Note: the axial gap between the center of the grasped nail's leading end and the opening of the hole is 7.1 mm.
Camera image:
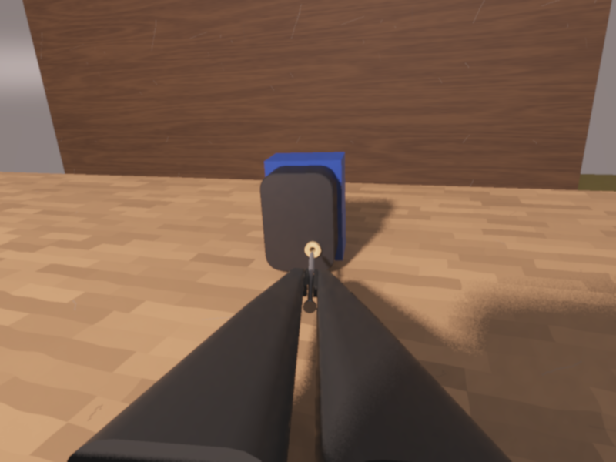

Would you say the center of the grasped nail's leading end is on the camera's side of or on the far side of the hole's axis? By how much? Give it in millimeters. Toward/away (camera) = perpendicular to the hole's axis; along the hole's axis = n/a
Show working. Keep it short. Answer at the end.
Tip at (312, 251), hole at (312, 250)
Gap along the axis ≈ 7.1 mm
Pushed straight in, it lands at (314, 245)
Its miss has a component of 4.7 px towards the camera
Scale that way ≈ 1.87 px/mm
Offset = 4.7 / 1.87 = 2.5 mm
Answer: 2.5 mm to the camera's side

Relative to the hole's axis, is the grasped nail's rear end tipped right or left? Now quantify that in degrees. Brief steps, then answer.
Tip at (312, 251)
30 mm back along its center line: (310, 282)
If it were straight, that would be at (301, 281)
The difference has a component of 9.4 px right
At about 2.5 px/mm, that's 9.4 / 2.5 = 3.8 mm
Its rear end leans asin(3.8 / 30) = 7° that way, so its tip points left
Answer: 7° right
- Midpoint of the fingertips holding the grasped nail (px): (311, 273)
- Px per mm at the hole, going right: 2.0
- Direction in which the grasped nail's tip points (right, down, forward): [0.02, -0.34, 0.94]
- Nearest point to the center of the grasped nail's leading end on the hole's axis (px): (310, 256)
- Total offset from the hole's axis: 2.5 mm
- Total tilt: 7°
